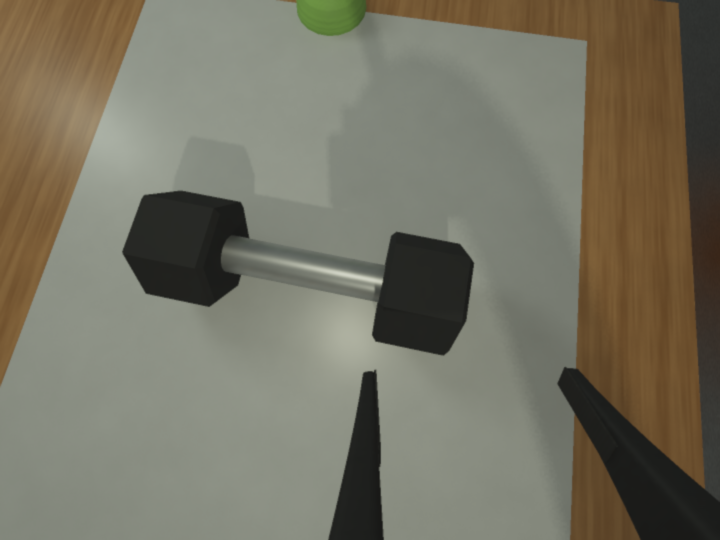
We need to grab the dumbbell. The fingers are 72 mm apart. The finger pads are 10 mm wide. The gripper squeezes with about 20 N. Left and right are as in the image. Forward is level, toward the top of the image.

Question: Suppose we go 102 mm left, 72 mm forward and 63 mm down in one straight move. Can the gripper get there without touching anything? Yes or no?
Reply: No
